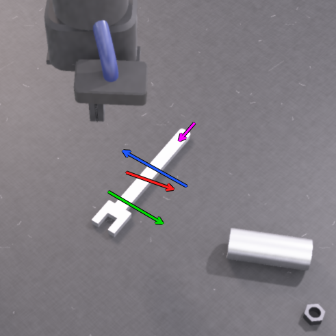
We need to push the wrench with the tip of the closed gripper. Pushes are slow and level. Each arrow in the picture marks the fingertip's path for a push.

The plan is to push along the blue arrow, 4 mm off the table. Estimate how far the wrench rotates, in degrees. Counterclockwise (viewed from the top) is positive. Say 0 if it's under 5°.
40
